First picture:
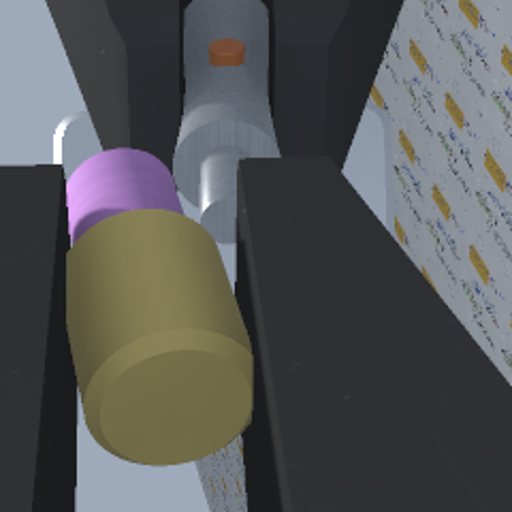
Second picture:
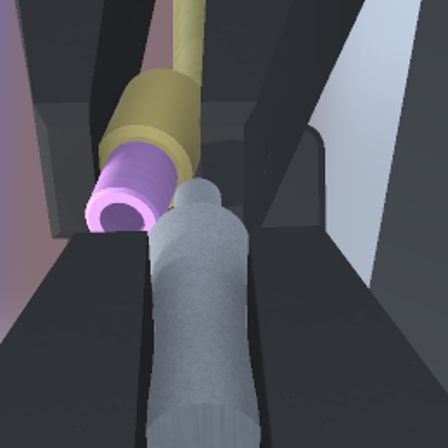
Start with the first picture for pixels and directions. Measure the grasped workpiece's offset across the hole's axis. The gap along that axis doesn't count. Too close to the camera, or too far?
Too far.
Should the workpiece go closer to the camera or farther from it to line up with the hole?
Closer
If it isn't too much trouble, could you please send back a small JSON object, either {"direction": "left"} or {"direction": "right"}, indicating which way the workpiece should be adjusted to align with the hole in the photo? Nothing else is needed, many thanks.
{"direction": "left"}
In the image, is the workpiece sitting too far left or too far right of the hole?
Right
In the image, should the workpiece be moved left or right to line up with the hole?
Left
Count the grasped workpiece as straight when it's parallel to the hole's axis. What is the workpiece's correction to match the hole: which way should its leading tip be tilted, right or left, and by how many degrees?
Right, 11 degrees
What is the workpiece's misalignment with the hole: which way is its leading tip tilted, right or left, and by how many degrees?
Left, 11 degrees
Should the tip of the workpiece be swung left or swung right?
It should be swung right.
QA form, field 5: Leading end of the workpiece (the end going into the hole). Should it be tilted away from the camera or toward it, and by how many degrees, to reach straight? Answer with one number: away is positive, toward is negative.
5°
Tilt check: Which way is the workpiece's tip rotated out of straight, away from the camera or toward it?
The tip is rotated 5° toward the camera.
